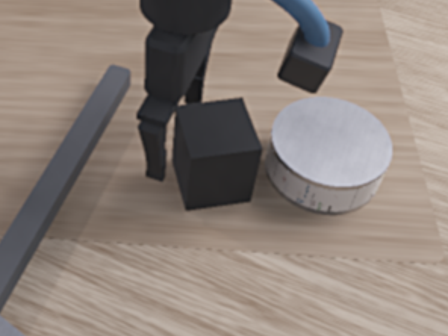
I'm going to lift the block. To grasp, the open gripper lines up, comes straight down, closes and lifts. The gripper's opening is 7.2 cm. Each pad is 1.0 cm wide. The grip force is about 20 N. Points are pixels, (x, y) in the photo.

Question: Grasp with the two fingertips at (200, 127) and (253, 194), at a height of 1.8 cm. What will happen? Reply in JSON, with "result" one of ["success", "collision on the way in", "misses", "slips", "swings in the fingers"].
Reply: {"result": "success"}
